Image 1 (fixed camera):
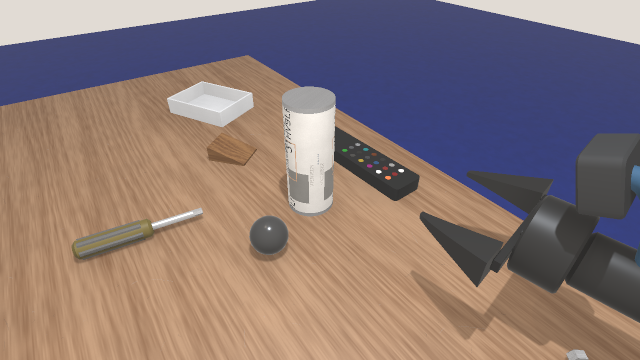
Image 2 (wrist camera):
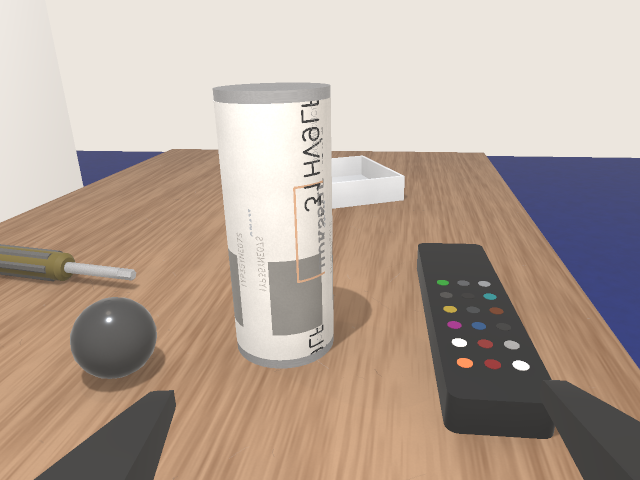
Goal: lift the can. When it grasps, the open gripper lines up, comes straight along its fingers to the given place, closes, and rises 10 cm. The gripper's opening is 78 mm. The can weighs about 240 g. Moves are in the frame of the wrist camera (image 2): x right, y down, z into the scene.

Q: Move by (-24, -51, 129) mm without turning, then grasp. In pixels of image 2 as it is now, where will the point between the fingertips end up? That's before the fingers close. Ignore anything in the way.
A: (285, 201)

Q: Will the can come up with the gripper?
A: Yes

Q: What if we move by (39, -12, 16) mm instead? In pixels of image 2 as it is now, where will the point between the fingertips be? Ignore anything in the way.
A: (511, 325)

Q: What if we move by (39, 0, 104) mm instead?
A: (430, 315)
